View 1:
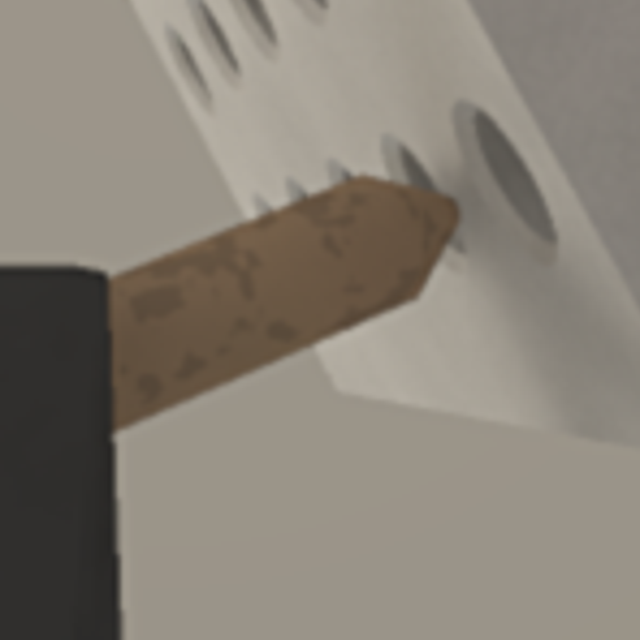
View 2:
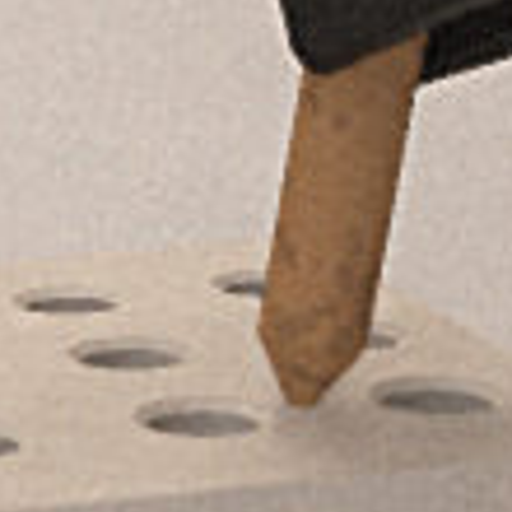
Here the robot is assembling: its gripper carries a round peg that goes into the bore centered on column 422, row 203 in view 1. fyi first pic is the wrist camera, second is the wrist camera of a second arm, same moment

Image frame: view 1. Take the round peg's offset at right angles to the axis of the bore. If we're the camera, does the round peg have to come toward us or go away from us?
away from us

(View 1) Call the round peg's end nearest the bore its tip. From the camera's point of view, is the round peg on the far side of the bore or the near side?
The near side

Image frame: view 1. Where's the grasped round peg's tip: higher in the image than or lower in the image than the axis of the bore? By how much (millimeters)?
Lower, 1.6 mm

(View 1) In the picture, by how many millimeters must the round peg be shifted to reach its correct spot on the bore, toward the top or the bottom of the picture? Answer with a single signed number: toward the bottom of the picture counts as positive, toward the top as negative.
-1.6 mm

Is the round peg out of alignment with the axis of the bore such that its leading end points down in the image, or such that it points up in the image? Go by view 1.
Down

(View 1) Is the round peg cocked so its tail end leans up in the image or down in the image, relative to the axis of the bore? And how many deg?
Up, 5°

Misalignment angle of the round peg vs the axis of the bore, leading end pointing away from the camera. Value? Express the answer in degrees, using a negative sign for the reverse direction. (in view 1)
11

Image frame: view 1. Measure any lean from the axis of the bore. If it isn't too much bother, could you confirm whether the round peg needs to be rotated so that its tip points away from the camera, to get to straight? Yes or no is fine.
No

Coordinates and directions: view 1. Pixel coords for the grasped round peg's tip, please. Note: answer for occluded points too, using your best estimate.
(452, 209)

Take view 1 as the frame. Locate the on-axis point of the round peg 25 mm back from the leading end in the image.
(176, 327)

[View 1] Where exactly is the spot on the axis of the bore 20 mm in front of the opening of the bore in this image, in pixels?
(216, 314)

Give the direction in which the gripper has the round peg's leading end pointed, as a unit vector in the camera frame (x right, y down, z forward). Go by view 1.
[0.89, -0.30, 0.35]

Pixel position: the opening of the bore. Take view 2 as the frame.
(203, 415)

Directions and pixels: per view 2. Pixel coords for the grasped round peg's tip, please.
(299, 405)

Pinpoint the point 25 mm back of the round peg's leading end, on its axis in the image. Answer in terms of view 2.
(347, 141)

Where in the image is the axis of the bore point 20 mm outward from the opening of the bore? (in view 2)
(208, 207)

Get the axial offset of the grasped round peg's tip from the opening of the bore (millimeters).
0.4 mm

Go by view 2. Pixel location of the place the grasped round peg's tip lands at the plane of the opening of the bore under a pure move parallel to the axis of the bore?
(299, 410)

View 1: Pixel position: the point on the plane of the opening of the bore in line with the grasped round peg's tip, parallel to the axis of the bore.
(456, 207)

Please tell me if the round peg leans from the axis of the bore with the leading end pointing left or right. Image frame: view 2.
Left

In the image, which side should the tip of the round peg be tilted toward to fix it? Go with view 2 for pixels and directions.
Right
